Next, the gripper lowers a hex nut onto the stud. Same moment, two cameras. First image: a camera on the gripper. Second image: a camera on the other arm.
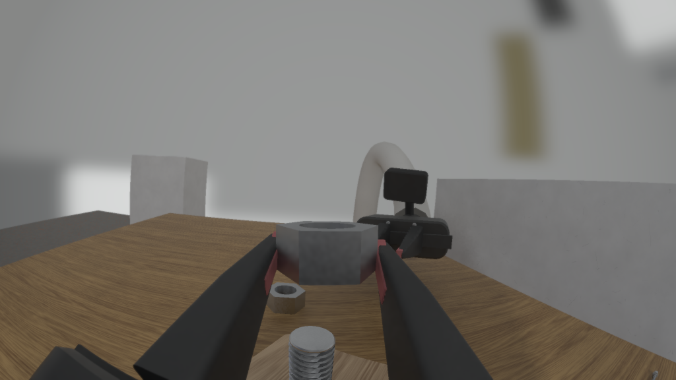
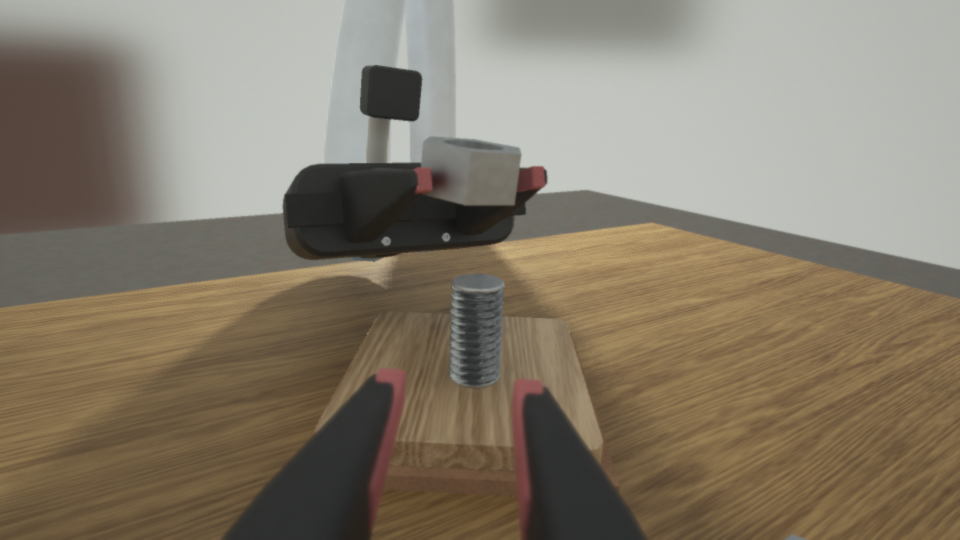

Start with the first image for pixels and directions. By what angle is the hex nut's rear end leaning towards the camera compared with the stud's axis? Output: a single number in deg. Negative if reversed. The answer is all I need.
-3.8
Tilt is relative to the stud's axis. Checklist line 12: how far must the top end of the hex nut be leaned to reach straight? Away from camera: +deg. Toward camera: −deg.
-3.8°
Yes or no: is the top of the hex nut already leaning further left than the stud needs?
yes
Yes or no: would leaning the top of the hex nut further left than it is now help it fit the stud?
no
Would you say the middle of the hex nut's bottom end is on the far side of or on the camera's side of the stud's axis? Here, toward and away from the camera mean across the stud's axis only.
Camera's side
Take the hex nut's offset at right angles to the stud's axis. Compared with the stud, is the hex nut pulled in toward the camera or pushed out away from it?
Pulled in
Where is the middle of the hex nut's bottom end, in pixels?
(327, 271)
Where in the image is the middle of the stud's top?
(312, 337)
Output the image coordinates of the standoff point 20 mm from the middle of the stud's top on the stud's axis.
(314, 303)
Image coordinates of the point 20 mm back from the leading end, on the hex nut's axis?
(327, 226)
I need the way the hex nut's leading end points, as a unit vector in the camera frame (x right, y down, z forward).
[-0.02, 1.00, -0.04]
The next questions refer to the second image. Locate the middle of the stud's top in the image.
(477, 281)
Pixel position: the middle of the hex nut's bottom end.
(467, 194)
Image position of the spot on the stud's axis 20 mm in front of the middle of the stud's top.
(479, 236)
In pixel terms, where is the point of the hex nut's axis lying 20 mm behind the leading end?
(473, 145)
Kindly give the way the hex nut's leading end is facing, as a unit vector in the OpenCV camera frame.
[-0.12, 0.94, 0.32]
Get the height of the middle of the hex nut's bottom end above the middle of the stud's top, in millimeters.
38.0 mm
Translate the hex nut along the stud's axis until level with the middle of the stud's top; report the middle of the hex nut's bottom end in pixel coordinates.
(465, 280)
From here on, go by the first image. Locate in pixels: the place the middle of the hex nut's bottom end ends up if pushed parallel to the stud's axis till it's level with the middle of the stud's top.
(322, 340)
